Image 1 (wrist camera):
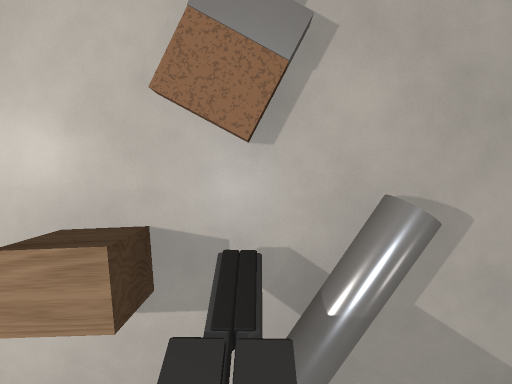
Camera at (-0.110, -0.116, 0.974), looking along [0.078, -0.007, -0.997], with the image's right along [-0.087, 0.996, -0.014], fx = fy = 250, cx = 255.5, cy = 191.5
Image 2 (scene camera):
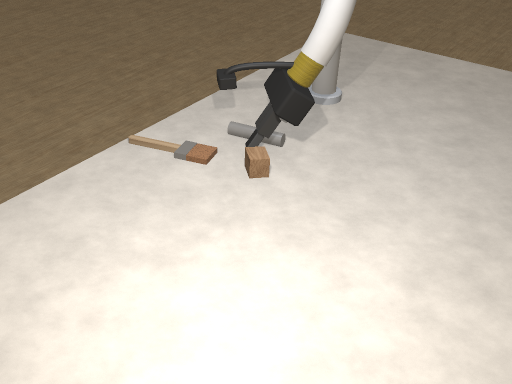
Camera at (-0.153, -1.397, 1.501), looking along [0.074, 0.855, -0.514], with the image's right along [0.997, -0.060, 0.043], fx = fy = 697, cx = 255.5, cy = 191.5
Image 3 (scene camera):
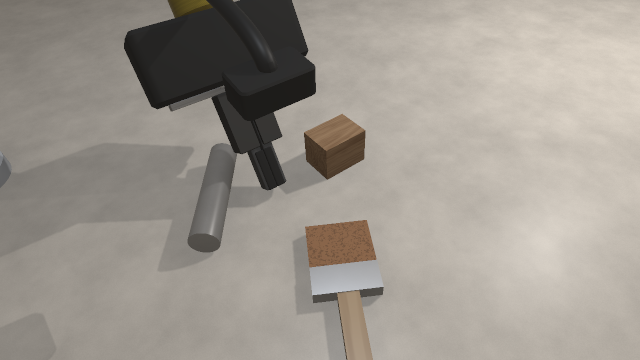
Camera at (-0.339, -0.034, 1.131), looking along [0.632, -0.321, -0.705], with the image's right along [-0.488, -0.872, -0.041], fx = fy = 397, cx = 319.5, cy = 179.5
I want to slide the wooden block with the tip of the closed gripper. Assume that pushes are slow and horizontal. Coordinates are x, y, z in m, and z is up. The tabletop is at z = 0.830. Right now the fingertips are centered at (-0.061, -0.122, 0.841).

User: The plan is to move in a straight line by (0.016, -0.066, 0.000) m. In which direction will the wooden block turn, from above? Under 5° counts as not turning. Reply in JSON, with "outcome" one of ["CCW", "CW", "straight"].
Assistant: {"outcome": "CW"}
